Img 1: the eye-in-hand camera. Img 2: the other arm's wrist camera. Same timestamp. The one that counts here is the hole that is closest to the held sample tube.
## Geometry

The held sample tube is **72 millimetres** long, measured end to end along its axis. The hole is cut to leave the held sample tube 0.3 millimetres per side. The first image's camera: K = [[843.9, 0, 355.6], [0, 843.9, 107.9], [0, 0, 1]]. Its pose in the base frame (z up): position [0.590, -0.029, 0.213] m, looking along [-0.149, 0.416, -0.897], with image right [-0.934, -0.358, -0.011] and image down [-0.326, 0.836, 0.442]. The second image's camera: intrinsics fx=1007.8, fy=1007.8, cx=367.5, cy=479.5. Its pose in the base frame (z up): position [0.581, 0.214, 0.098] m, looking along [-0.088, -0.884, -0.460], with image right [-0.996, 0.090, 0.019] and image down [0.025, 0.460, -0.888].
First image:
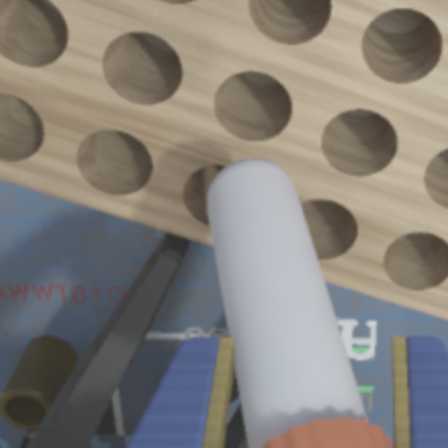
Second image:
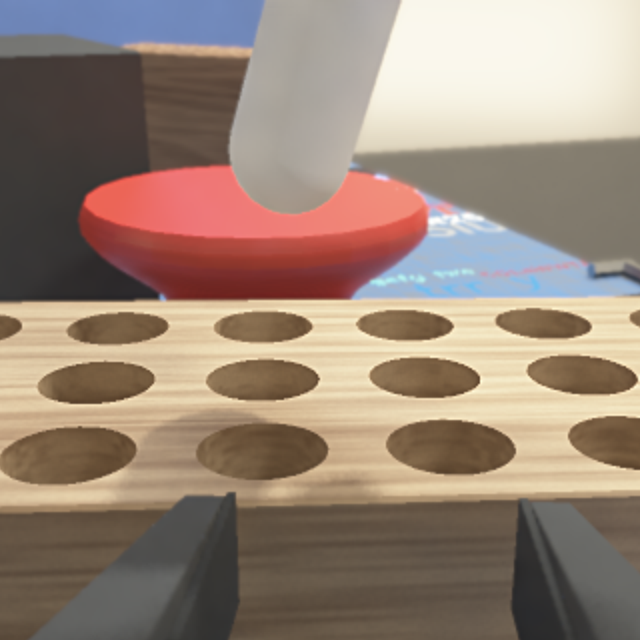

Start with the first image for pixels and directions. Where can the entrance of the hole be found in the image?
(253, 106)
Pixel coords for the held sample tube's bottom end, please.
(246, 175)
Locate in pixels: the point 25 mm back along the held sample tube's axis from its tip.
(266, 261)
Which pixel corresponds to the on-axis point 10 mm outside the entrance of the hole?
(247, 126)
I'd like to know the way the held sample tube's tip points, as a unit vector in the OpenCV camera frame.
[-0.25, -0.55, 0.79]
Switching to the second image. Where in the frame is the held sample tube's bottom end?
(273, 209)
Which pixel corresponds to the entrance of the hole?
(263, 379)
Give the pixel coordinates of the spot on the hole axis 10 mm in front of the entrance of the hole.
(261, 319)
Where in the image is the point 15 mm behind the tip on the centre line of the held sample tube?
(302, 107)
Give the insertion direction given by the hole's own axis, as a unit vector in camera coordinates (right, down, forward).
[-0.02, 0.89, 0.46]
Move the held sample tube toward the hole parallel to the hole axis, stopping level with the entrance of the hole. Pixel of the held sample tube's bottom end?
(277, 382)
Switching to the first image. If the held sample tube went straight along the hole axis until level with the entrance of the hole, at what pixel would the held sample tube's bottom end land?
(261, 115)
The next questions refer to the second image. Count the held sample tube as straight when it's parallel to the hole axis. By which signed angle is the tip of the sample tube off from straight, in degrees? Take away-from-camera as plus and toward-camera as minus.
+2°
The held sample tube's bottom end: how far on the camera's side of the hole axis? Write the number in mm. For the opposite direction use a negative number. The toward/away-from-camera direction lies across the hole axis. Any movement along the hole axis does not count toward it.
1.3
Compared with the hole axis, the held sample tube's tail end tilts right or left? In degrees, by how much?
17° right
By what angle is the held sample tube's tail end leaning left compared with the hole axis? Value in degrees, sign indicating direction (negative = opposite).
-17
